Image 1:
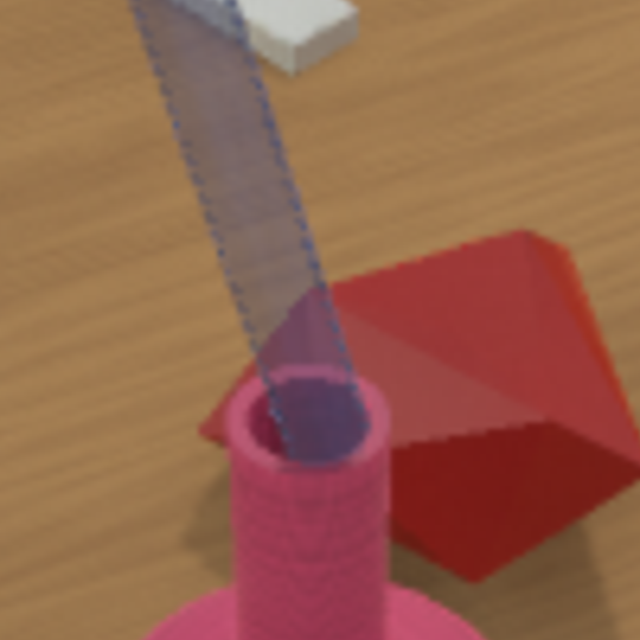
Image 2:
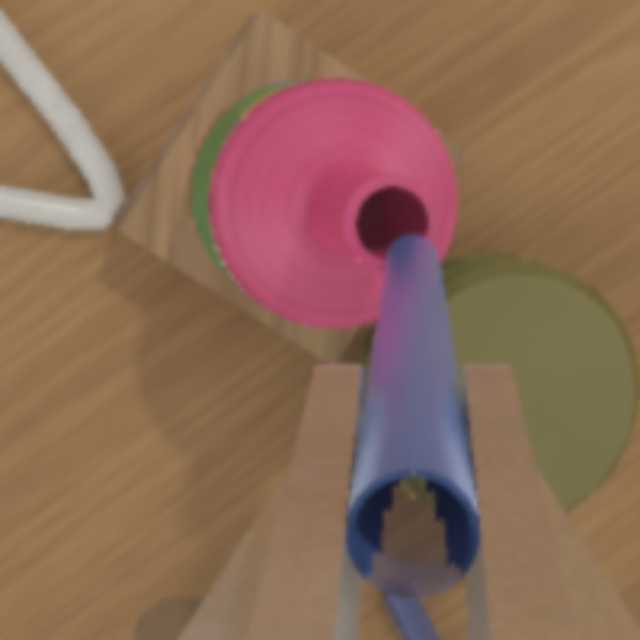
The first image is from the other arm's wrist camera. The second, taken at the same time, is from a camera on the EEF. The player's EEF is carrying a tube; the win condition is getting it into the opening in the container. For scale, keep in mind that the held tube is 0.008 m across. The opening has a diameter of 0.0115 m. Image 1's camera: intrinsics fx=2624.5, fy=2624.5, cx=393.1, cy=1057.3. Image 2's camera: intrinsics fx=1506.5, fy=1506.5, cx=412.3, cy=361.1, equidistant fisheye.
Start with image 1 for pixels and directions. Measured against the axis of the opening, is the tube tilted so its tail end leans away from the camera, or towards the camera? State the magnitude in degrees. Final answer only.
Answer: Away, 2 degrees

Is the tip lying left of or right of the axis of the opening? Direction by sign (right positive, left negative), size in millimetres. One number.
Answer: 1.7

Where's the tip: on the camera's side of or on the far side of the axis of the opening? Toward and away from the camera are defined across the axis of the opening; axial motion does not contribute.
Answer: Camera's side

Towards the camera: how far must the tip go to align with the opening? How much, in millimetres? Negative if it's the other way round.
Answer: -5.7

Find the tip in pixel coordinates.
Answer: (328, 436)

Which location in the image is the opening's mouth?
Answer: (308, 419)

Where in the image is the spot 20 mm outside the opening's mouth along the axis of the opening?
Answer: (306, 240)

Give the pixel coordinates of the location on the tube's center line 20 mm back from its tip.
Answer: (268, 256)

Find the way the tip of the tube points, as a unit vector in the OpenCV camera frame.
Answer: [0.23, 0.57, 0.79]

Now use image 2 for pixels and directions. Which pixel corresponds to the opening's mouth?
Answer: (392, 223)

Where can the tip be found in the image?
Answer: (412, 260)

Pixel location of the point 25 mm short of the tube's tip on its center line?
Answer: (412, 281)

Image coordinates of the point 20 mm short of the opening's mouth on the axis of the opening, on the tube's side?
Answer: (426, 235)

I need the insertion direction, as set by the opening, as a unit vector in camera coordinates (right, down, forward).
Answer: [-0.25, -0.17, 0.95]

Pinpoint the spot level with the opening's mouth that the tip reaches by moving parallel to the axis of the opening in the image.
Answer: (407, 258)

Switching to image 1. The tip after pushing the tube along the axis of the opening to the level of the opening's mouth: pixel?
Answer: (328, 461)
